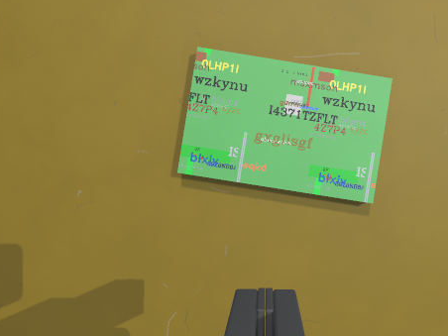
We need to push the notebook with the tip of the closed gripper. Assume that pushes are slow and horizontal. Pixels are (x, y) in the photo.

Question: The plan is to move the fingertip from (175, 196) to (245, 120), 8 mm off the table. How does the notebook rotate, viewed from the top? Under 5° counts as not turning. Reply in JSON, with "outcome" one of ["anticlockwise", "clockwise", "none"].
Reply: {"outcome": "clockwise"}
